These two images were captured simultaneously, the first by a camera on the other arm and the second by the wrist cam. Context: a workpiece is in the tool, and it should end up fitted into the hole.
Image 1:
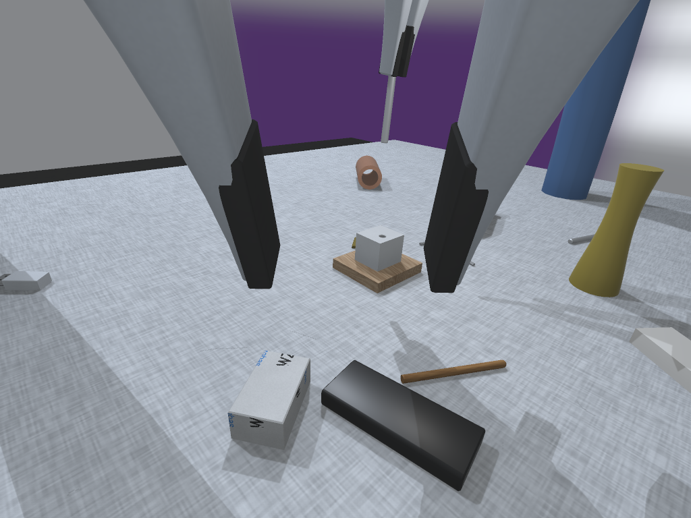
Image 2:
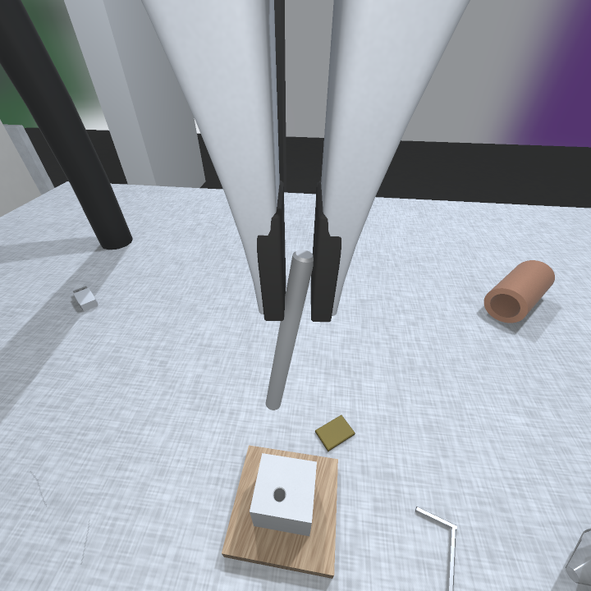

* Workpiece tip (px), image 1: [384, 143]
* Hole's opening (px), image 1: [382, 236]
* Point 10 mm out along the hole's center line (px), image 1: [383, 225]
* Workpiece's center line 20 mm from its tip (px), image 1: [387, 116]
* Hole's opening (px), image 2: [279, 494]
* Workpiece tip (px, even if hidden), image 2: [272, 404]
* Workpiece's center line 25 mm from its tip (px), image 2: [281, 361]
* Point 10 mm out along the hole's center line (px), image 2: [278, 488]
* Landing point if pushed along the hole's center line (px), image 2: [278, 480]
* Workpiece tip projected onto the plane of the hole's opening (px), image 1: [375, 234]
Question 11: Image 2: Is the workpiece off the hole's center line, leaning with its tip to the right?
No
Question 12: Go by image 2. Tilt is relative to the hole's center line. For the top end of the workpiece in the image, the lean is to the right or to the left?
right
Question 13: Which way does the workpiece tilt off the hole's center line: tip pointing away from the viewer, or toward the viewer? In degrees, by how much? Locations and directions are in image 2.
Toward, 2.6 degrees
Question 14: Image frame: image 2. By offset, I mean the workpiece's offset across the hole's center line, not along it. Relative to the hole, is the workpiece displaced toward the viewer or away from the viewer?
Away from the viewer
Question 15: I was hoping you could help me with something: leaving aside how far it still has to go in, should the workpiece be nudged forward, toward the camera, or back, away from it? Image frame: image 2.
forward
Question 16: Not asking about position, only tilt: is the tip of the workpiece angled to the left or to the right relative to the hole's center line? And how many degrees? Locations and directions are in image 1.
Left, 1.7 degrees
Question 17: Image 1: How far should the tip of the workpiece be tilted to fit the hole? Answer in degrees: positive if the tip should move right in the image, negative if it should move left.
+1.7°
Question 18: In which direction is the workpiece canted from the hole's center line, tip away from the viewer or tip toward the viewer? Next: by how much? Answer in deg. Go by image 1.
Toward, 9.5 degrees
